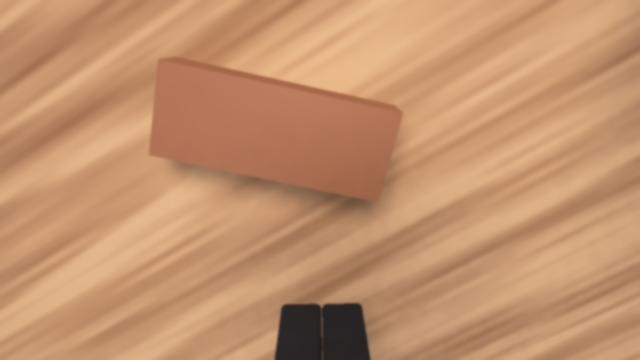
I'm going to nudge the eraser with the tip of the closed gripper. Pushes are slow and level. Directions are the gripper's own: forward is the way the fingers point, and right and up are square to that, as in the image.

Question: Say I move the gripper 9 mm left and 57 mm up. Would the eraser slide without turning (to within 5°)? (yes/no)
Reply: no
